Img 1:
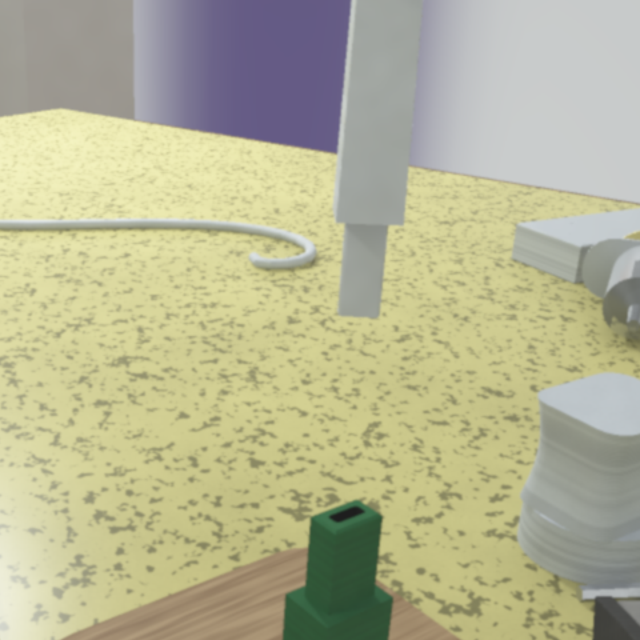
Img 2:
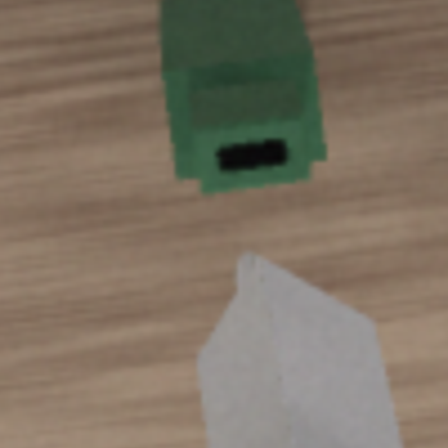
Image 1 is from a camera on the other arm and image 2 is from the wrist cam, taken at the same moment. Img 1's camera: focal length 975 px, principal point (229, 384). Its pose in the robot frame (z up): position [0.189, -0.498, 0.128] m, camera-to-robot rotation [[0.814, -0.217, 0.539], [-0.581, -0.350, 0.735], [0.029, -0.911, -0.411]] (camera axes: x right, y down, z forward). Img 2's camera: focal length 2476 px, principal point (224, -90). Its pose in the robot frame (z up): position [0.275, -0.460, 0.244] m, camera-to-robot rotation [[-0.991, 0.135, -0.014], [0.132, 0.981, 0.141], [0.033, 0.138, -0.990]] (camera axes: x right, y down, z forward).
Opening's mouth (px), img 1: (346, 514)
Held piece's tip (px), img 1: (358, 314)
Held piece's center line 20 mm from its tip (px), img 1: (372, 159)
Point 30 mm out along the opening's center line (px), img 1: (365, 314)
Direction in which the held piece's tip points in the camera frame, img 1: [-0.03, 0.91, 0.41]
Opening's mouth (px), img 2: (252, 155)
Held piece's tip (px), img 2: (273, 280)
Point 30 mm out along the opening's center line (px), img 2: (272, 262)
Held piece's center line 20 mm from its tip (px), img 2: (291, 377)
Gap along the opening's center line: 30 mm
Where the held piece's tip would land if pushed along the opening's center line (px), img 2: (253, 172)
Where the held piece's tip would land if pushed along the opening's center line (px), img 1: (341, 509)

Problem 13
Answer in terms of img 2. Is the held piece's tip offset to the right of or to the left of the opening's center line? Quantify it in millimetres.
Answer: 0 mm

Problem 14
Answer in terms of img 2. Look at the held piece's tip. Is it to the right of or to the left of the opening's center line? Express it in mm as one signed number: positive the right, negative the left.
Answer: 0

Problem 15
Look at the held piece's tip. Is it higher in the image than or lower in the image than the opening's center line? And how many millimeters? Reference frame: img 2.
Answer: Lower, 1 mm

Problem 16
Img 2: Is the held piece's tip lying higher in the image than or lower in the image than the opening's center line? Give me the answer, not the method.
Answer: Lower

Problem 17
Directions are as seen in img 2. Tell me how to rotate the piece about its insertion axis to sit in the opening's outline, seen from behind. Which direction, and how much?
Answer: Counterclockwise, 38 degrees

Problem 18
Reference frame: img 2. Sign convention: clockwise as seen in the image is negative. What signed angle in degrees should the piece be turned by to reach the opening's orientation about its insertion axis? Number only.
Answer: 38
